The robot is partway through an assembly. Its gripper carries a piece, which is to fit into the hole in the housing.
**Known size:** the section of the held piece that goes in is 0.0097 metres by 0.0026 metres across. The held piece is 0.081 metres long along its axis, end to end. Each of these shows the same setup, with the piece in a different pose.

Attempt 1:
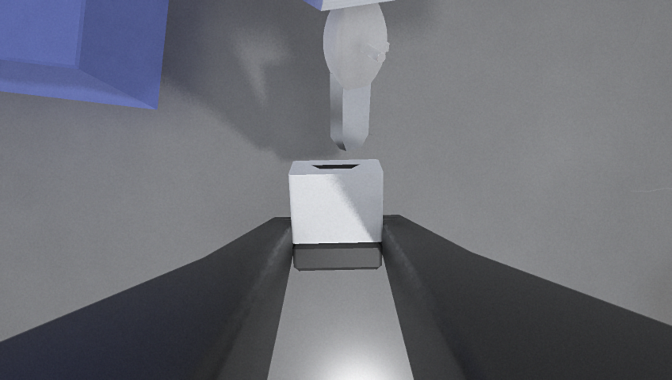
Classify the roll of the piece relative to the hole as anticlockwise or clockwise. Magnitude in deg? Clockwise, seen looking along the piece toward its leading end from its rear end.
anticlockwise, 27°
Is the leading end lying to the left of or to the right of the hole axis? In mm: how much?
right, 4 mm
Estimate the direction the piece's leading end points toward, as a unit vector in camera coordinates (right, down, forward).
[0.00, 0.79, 0.61]

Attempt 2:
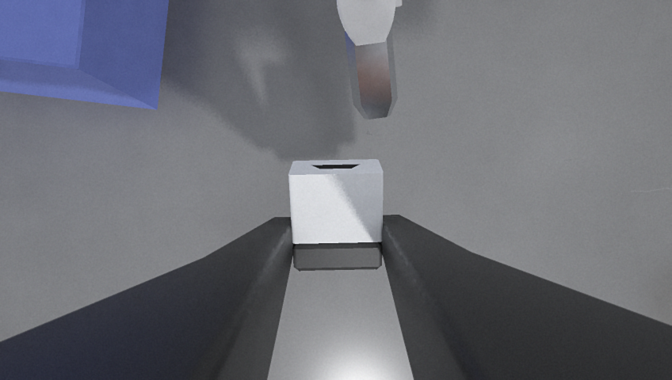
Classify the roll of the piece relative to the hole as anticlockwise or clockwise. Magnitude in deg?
0°
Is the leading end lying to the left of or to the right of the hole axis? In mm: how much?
right, 9 mm
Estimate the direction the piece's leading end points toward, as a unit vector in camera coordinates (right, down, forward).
[0.13, 0.94, 0.31]

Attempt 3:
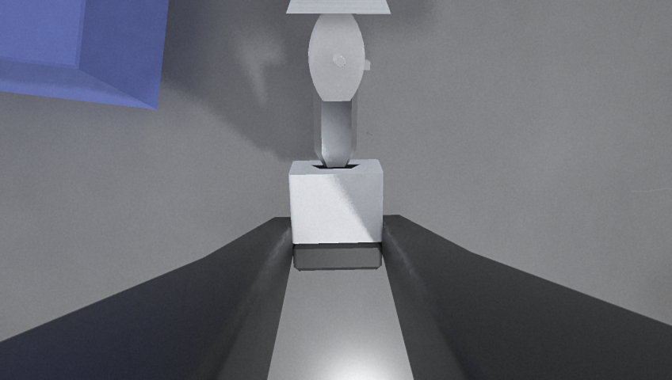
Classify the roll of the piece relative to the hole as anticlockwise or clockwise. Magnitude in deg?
anticlockwise, 5°
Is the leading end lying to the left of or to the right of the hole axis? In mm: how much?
0 mm
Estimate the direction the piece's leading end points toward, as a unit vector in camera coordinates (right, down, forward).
[0.00, 0.92, 0.39]

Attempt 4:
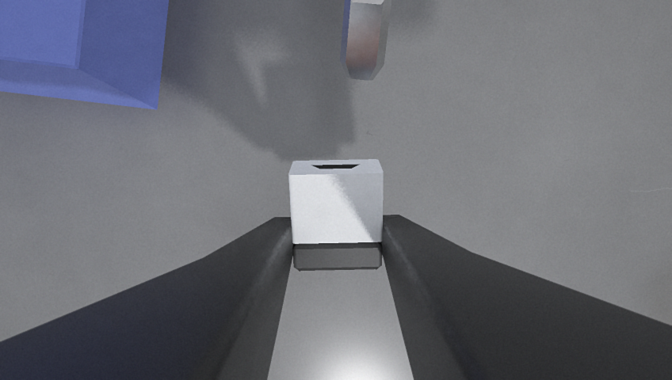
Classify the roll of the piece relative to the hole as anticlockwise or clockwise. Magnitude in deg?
clockwise, 8°
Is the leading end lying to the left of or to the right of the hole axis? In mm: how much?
right, 6 mm
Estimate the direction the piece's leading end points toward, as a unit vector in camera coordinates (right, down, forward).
[-0.08, 0.93, 0.37]

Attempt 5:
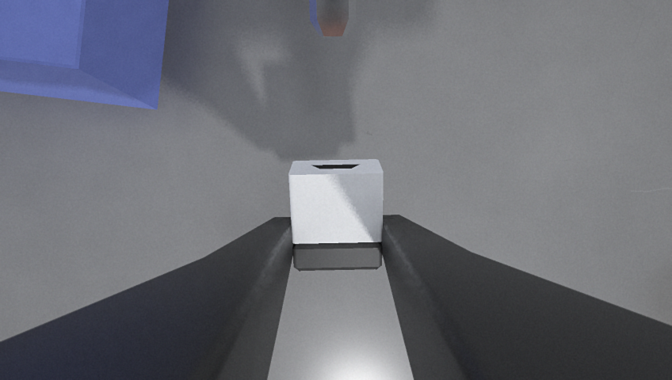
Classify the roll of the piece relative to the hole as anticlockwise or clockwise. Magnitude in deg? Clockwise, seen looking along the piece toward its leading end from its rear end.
0°
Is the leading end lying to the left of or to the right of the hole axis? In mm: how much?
0 mm
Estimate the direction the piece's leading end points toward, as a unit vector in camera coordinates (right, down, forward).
[0.02, 0.95, 0.31]

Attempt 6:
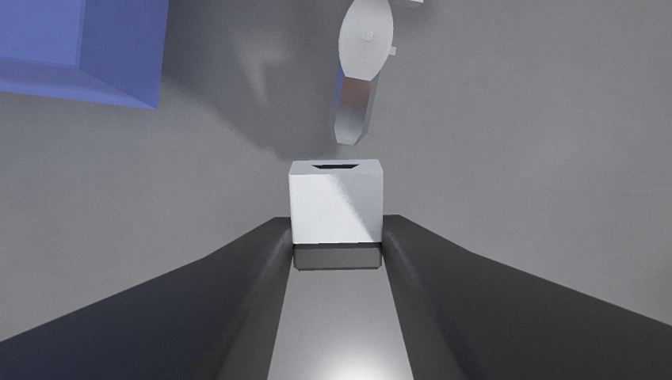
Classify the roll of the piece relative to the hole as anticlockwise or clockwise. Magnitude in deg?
0°
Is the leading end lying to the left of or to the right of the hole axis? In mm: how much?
right, 2 mm
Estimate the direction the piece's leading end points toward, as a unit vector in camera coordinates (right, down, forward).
[-0.18, 0.94, 0.30]

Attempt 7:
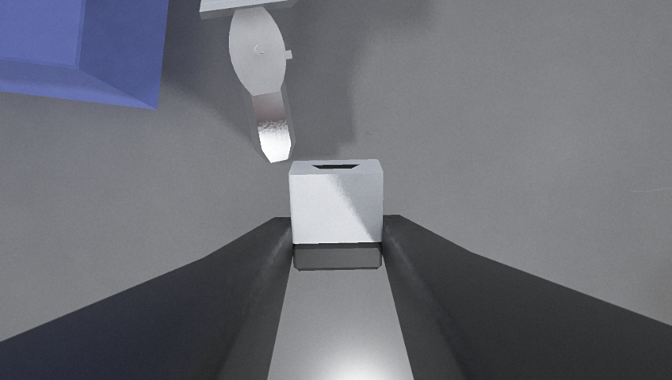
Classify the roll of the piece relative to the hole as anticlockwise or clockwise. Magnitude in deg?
anticlockwise, 14°
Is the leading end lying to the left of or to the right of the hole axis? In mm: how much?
left, 13 mm
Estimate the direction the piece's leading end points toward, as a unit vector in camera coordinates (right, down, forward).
[0.16, 0.95, 0.28]

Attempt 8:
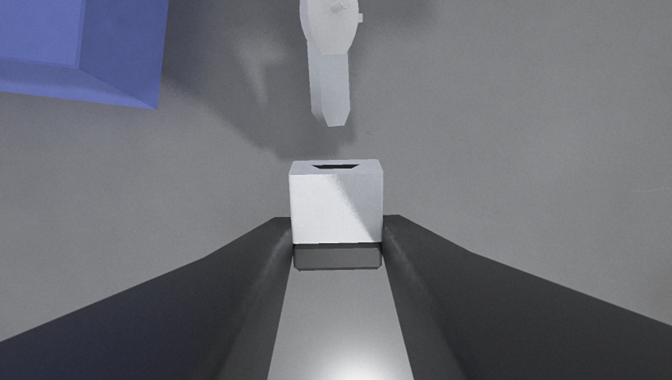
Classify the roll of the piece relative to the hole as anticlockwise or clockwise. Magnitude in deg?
anticlockwise, 20°
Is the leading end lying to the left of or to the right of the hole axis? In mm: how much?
0 mm
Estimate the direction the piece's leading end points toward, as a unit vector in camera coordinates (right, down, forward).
[0.05, 0.96, 0.26]
